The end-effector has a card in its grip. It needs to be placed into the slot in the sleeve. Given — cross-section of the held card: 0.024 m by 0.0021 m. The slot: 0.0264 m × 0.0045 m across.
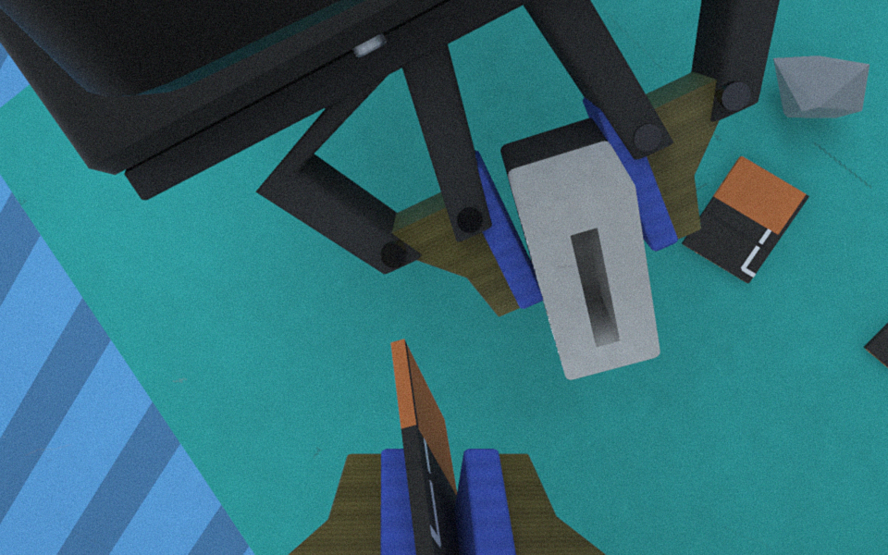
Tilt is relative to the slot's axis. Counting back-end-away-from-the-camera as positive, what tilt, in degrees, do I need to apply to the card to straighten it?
-10 degrees

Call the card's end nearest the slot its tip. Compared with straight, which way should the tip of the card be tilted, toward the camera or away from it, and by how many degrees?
Away from the camera, 10°

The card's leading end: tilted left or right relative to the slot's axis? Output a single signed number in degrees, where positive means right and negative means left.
-2

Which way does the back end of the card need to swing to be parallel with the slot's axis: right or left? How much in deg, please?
2 degrees left

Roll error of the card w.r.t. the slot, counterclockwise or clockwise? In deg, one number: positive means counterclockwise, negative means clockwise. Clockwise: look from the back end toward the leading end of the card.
-2

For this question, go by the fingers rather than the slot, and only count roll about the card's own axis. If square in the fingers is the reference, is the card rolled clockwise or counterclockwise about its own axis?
Counterclockwise

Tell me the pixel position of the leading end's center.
[419, 383]

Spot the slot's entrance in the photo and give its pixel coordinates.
[596, 291]

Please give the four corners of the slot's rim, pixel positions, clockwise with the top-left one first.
[570, 235], [597, 227], [620, 340], [596, 347]

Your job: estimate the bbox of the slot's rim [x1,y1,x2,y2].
[570, 227, 620, 347]

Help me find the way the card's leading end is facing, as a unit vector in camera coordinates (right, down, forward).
[-0.15, -0.72, 0.68]

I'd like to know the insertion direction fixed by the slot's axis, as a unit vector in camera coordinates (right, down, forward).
[-0.08, -0.61, 0.79]

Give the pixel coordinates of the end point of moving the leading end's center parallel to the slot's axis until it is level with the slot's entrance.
[416, 326]
